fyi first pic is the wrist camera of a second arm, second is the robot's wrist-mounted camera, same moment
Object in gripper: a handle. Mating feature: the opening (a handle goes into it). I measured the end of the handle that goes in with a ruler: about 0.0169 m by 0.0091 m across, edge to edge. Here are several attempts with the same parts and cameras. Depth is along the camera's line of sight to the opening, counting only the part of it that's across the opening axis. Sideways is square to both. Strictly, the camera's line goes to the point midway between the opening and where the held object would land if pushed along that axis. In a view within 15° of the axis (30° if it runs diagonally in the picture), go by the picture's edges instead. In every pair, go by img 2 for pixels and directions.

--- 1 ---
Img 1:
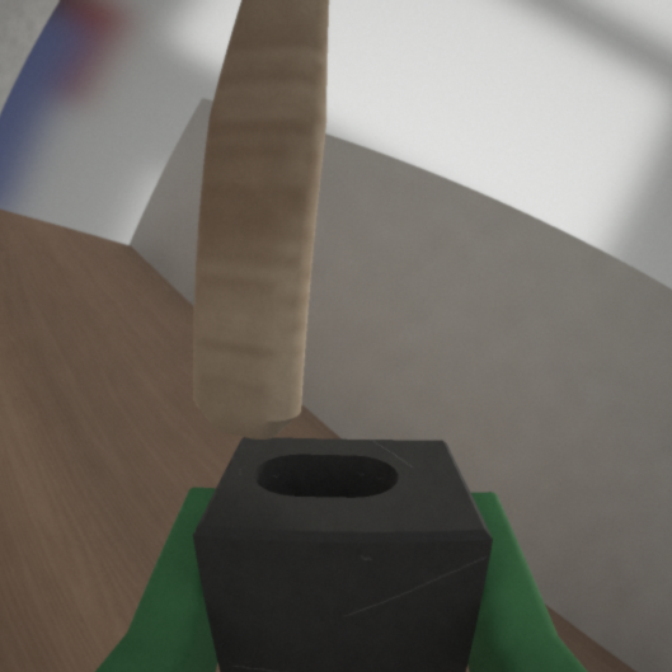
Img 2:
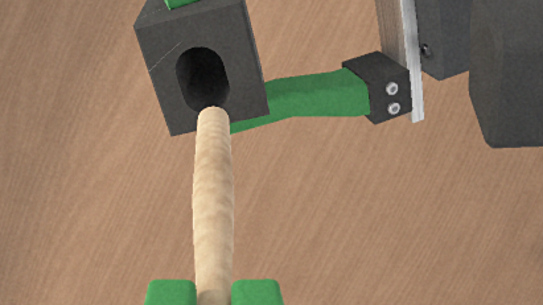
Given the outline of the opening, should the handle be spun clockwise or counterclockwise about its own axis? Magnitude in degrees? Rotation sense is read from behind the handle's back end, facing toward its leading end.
counterclockwise, 15°
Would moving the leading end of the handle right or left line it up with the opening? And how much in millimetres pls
left, 4 mm
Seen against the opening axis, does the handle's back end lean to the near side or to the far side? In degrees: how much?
near side, 4°
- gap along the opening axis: 7 mm

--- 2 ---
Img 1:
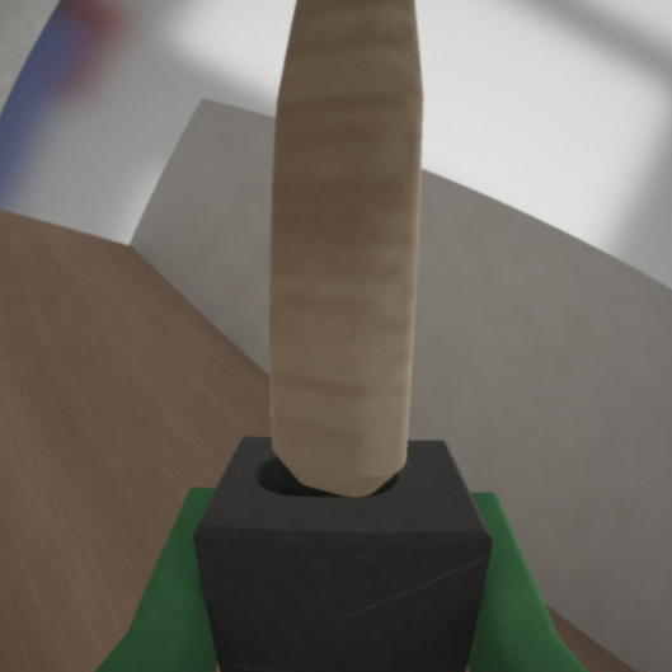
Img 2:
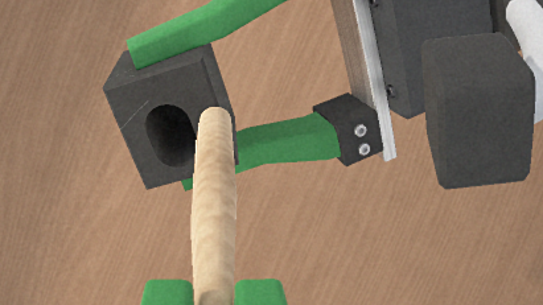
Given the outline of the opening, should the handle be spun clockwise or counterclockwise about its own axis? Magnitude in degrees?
counterclockwise, 27°
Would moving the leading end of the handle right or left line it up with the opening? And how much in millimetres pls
left, 12 mm
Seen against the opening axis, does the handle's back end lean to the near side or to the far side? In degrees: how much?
0°
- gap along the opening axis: 6 mm

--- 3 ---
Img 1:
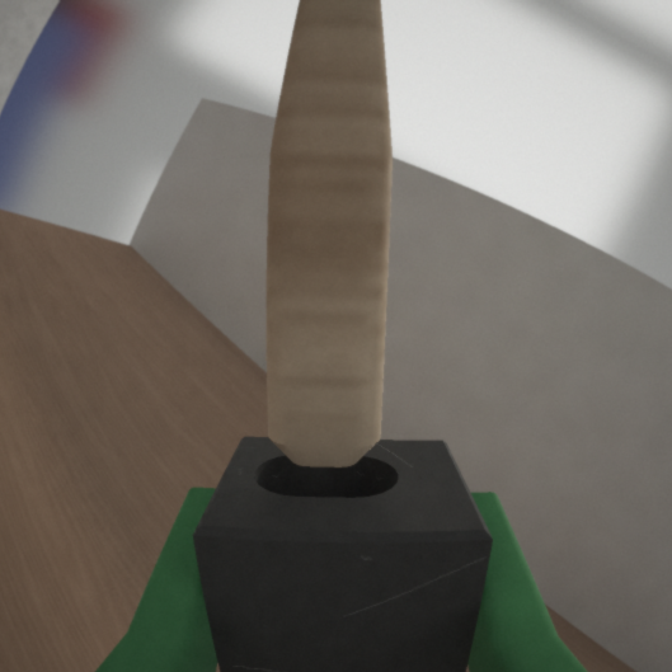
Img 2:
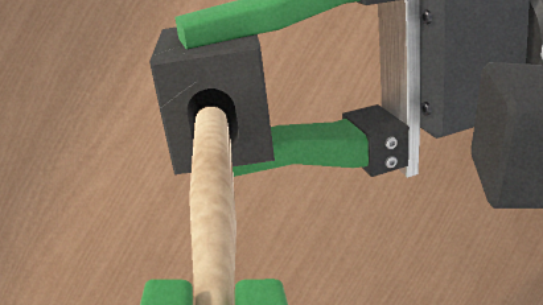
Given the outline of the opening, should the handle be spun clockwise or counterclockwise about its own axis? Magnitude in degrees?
0°
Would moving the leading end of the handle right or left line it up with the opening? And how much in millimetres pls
0 mm
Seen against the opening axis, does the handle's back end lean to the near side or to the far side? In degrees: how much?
0°
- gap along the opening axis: 3 mm

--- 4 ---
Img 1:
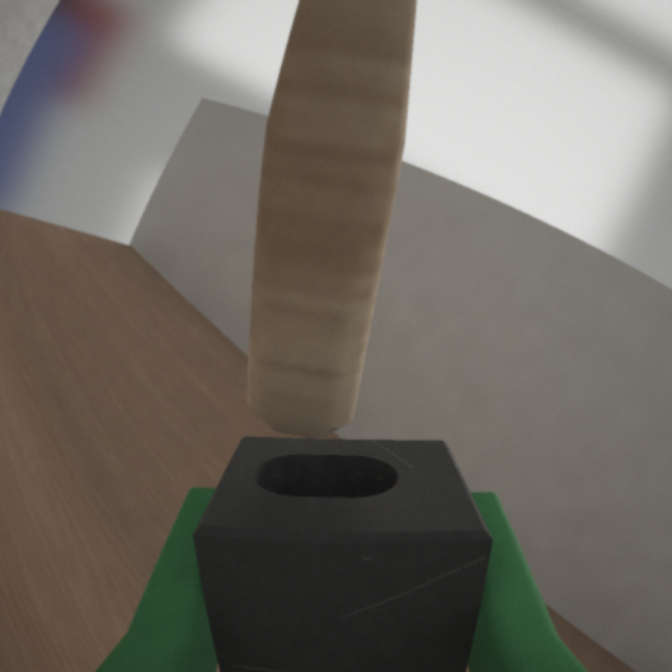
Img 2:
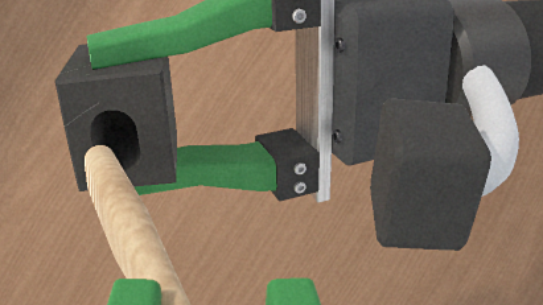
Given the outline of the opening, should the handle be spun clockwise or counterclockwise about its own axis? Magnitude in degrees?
counterclockwise, 4°
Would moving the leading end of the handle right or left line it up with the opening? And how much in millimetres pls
right, 3 mm
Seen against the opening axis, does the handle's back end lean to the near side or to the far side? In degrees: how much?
near side, 14°
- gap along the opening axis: 6 mm
